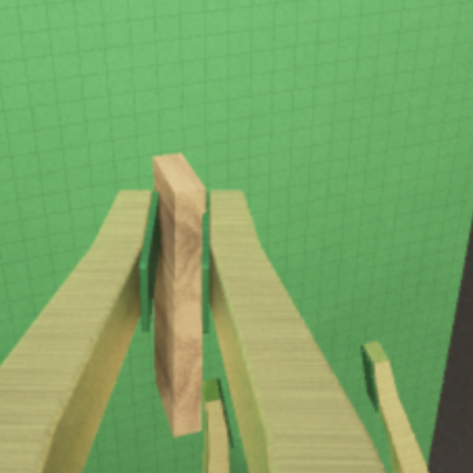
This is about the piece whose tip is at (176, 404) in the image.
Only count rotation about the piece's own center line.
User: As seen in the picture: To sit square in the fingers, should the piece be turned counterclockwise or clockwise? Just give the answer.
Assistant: clockwise
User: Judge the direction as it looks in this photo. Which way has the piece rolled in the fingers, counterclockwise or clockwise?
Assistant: counterclockwise
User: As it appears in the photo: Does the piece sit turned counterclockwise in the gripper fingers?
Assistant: yes
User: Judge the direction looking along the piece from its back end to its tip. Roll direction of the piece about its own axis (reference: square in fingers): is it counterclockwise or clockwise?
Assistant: counterclockwise
